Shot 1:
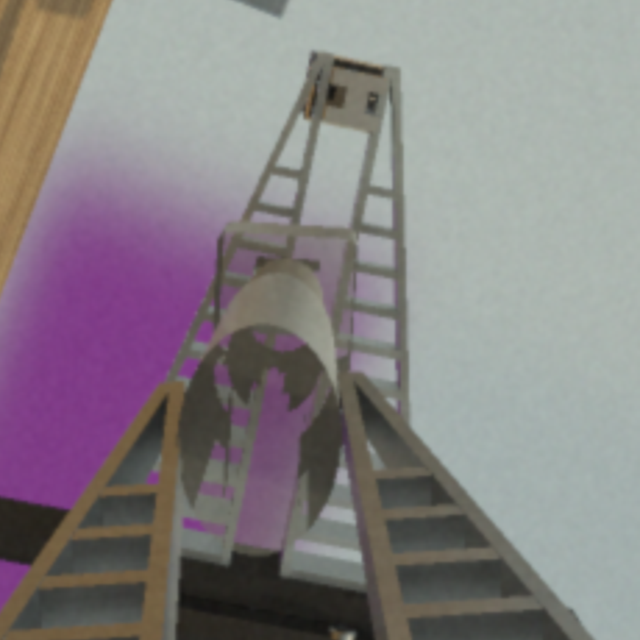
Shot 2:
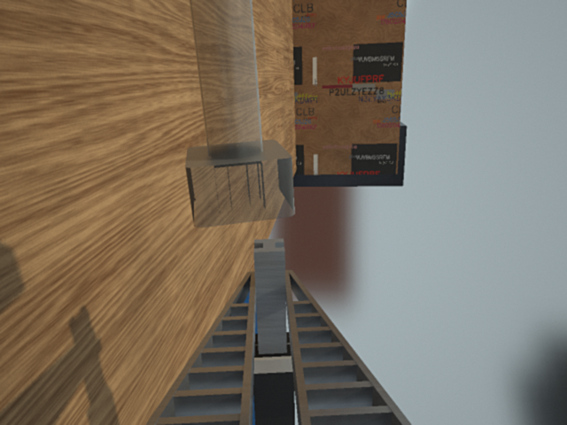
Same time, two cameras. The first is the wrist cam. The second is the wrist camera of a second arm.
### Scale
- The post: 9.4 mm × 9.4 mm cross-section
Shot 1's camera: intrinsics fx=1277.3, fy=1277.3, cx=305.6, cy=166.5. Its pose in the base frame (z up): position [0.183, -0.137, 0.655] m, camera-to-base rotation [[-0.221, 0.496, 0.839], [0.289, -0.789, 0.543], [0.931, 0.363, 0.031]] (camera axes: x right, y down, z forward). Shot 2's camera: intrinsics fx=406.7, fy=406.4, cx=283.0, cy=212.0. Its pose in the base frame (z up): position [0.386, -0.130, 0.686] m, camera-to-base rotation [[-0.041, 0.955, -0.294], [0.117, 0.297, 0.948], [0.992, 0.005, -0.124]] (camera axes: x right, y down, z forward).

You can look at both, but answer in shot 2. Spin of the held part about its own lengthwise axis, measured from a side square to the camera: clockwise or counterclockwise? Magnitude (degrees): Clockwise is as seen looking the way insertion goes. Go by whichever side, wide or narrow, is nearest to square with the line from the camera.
3.8 degrees counterclockwise

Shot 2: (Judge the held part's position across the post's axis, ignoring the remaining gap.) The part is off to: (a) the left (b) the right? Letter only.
a

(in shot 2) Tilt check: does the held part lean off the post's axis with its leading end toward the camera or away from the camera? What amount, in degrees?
0.5 degrees away

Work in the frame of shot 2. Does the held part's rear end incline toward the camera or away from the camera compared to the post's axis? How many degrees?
0.5 degrees toward

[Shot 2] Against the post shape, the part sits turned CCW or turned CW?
CCW

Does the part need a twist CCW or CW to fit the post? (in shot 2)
It needs an 8.5° twist CW.

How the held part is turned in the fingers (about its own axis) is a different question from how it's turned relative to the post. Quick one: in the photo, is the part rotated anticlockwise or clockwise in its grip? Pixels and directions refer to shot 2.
It's rotated clockwise in its grip.

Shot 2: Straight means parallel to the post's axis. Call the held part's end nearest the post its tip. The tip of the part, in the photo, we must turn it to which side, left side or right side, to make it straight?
left

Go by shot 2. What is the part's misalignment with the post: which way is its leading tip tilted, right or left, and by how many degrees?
Right, 2.1 degrees

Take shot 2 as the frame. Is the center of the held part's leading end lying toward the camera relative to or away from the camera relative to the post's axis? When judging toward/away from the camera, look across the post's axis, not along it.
toward

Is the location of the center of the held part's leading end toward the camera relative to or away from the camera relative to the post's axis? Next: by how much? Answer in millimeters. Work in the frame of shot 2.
29.9 mm toward

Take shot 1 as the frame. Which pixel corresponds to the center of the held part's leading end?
(287, 289)

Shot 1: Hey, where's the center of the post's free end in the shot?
(356, 100)

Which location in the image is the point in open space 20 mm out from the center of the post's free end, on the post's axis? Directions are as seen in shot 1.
(363, 105)

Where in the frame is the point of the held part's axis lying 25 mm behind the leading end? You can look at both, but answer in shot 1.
(280, 324)

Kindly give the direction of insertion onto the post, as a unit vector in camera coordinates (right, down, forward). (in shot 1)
[-0.02, -0.09, 1.00]

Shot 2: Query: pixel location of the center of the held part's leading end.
(241, 206)

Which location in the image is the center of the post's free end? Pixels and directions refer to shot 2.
(269, 245)

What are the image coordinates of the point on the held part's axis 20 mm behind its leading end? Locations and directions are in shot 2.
(231, 114)

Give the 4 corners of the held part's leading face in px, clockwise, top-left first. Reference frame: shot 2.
(194, 197), (277, 188), (296, 216), (193, 229)

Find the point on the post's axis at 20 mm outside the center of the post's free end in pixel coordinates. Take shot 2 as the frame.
(266, 183)

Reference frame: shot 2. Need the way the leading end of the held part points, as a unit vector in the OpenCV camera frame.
[0.05, 0.93, 0.36]

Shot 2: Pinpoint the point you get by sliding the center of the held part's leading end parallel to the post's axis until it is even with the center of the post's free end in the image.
(246, 298)

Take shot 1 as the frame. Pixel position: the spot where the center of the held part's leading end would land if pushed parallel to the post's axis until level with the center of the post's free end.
(286, 263)

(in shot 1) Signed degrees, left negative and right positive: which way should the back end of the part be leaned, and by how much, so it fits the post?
+2.2°

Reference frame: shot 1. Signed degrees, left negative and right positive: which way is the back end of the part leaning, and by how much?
-2.2°
